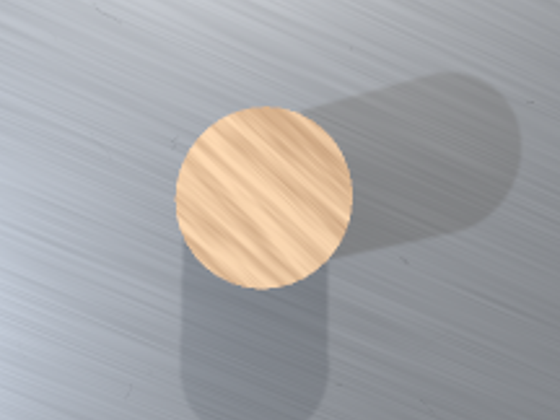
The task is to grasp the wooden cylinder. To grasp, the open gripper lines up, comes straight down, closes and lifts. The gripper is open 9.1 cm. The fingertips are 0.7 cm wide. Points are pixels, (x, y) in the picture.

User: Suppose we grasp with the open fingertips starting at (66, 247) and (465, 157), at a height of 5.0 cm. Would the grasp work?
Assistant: No.
